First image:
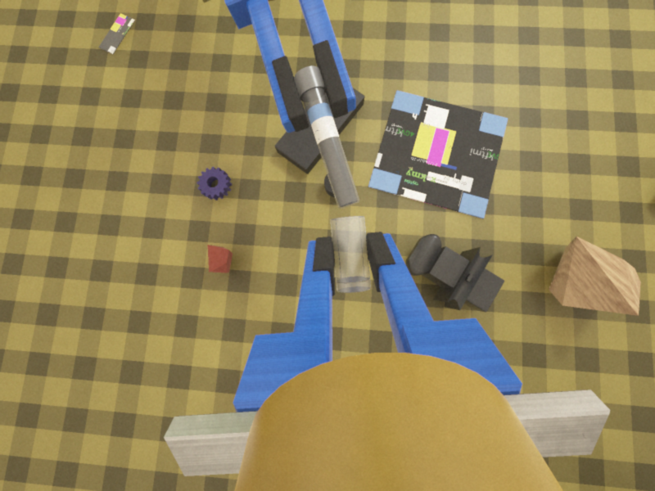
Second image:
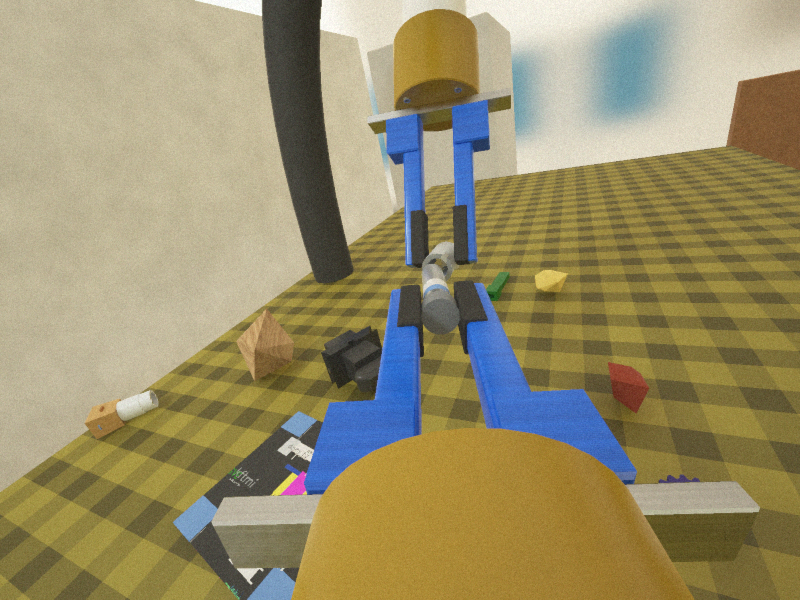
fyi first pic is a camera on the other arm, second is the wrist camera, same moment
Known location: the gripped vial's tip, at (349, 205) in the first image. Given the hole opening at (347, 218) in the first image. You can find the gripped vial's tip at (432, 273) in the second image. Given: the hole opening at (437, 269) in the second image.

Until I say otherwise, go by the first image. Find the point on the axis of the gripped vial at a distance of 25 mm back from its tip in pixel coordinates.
(335, 164)

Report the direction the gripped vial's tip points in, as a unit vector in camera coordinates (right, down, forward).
[0.31, 0.95, 0.03]

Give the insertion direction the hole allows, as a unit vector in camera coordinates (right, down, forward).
[0.09, 1.00, 0.02]

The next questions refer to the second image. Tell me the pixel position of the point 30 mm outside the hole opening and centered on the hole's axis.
(428, 282)

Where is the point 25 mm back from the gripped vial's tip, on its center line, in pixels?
(434, 284)

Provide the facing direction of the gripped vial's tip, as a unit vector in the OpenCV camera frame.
[0.04, -0.30, 0.95]

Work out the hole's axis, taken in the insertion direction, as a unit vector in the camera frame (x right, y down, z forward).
[0.26, -0.33, 0.91]

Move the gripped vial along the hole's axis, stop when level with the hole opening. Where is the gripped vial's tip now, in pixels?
(434, 270)

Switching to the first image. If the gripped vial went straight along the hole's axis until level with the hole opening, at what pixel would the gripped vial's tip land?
(350, 217)

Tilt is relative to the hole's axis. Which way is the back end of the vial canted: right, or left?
It's canted left.

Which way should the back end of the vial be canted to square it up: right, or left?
It should be canted right.

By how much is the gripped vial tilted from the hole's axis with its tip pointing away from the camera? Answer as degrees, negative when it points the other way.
2

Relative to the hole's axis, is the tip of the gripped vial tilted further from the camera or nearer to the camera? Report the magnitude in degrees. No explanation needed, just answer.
2° further

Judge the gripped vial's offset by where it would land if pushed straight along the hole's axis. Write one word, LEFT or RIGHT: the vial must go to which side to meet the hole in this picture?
LEFT

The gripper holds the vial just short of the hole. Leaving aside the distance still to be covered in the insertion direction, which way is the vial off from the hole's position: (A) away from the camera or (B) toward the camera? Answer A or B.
A

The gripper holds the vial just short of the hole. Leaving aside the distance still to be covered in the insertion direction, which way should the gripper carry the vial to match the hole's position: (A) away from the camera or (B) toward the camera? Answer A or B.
B

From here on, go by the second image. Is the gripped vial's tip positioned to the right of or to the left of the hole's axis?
Left

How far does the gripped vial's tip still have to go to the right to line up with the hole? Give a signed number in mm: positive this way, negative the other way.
1.8
